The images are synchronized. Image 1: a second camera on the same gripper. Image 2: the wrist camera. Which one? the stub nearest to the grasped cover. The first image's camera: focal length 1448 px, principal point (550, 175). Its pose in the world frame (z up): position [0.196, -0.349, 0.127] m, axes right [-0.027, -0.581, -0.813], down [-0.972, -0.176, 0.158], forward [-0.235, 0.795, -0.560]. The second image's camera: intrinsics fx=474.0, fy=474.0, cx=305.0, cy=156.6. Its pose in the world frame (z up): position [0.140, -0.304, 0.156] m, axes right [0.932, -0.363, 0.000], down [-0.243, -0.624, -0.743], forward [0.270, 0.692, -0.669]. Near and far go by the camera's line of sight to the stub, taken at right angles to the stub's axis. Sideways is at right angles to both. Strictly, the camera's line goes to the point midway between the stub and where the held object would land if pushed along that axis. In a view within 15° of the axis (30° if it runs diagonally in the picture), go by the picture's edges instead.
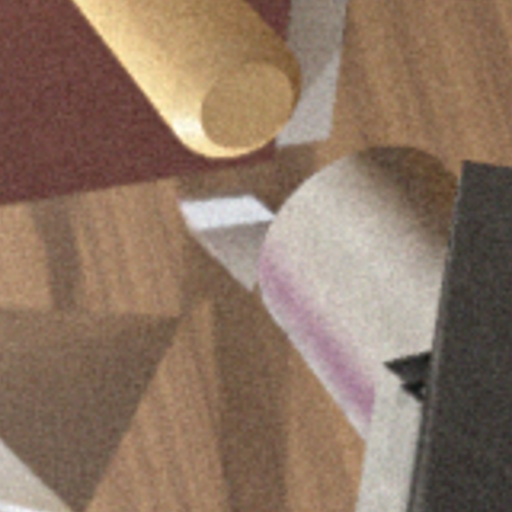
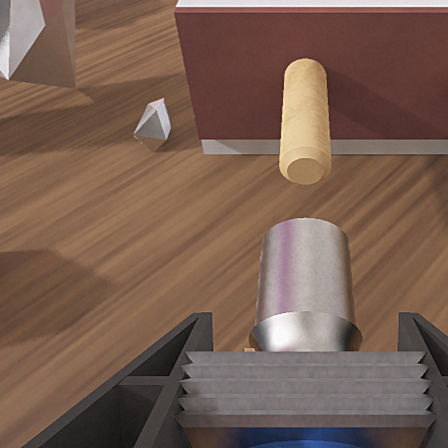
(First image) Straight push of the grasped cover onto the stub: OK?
Yes. It's lined up and straight, so slide it straight on.

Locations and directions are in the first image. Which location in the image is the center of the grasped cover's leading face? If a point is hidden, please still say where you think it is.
(361, 240)

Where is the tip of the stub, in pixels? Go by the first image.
(246, 106)

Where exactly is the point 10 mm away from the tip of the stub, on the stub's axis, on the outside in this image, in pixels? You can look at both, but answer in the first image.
(293, 160)

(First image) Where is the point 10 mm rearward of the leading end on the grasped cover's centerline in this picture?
(420, 309)

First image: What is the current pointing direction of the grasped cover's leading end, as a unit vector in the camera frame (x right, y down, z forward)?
[-0.55, -0.52, 0.65]

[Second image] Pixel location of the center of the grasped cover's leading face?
(305, 245)

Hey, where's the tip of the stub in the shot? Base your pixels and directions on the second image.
(305, 171)

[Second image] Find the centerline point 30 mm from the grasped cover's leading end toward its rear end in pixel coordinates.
(305, 389)

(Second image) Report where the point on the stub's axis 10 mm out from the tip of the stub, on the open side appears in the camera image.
(305, 200)

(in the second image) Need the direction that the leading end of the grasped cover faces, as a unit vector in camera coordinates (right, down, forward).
[0.00, -0.67, 0.74]

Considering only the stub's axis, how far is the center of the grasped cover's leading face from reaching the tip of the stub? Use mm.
23.1 mm

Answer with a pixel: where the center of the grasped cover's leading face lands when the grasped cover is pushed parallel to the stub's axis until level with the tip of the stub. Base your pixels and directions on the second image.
(305, 171)

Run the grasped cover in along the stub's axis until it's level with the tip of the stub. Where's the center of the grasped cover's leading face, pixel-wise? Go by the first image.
(246, 106)
